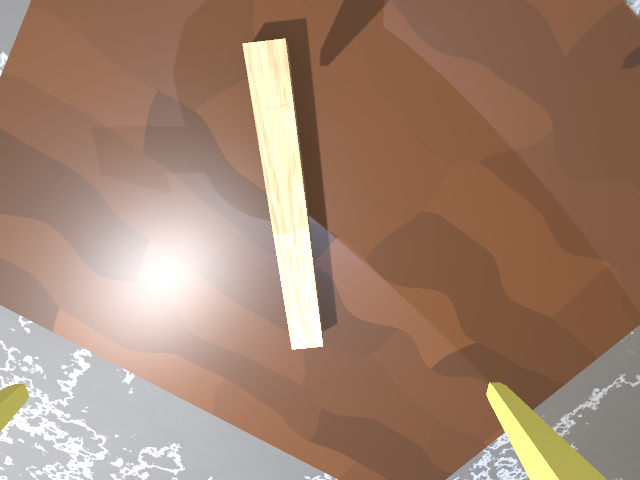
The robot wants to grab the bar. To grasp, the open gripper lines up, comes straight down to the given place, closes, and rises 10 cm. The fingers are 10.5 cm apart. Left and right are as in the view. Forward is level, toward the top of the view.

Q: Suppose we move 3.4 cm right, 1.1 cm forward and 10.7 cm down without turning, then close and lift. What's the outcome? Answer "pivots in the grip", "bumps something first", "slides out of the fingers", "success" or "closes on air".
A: success

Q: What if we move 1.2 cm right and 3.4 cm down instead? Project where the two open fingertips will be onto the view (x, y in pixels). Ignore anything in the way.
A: (146, 308) and (476, 308)
